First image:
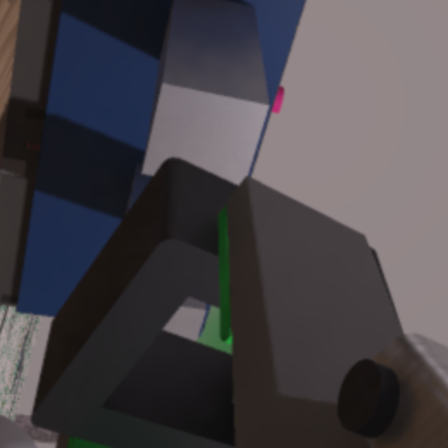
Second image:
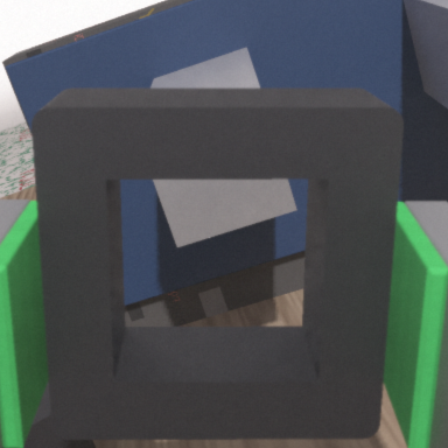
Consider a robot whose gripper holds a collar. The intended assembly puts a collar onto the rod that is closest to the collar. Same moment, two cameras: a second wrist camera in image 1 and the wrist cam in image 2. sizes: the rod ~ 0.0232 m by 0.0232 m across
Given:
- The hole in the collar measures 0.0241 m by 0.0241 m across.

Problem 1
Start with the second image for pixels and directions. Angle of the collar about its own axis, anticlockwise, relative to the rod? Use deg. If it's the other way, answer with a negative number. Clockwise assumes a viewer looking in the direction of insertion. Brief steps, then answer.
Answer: Across its leading end, its midline runs from x=64, y=241 to x=363, y=241
Matched to the rod, that would run from x=74, y=286 to x=358, y=194
So it's rolled about 18° clockwise
=> -18
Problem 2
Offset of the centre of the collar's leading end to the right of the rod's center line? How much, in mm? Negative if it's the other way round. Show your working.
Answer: Leading end at x=214, y=241, rod at x=217, y=170
Gap along the axis ≈ 45.9 mm
Pushed straight on, it lands at x=212, y=159
Its miss has a component of 4.7 px to the left
Scale that way ≈ 5.57 px/mm
Offset = 4.7 / 5.57 = 0.8 mm
=> -0.8
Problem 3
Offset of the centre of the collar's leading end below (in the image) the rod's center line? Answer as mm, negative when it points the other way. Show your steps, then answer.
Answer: Leading end at x=214, y=241, rod at x=217, y=170
Gap along the axis ≈ 45.9 mm
Pushed straight on, it lands at x=212, y=159
Its miss has a component of 11.0 px toward the top of the picture
Scale that way ≈ 5.48 px/mm
Offset = 11.0 / 5.48 = 2.0 mm
=> -2.0
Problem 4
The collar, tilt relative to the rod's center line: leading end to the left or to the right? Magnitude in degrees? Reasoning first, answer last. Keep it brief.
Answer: Leading end at x=214, y=241
10 mm back along its center line: x=215, y=264
If it were straight, that would be at x=214, y=267
The difference has a component of 1.0 px to the right
At about 8.26 px/mm, that's 1.0 / 8.26 = 0.1 mm
Its back end leans asin(0.1 / 10) = 1° that way, so its leading end points to the left
=> left, 1°
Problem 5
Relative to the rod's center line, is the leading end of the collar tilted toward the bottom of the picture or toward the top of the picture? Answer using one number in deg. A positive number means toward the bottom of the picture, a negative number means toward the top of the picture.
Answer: 2
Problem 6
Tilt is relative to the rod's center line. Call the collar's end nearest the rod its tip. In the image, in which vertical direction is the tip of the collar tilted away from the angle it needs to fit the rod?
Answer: Down
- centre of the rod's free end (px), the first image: x=204, y=140
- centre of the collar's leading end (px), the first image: x=214, y=288
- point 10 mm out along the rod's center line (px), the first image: x=204, y=165
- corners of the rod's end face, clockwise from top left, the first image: x=162, y=83, x=269, y=105, x=242, y=191, x=141, y=173
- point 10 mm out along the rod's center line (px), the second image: x=217, y=185
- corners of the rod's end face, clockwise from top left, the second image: x=134, y=129, x=260, y=87, x=297, y=210, x=177, y=247
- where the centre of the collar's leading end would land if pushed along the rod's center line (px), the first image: x=214, y=141
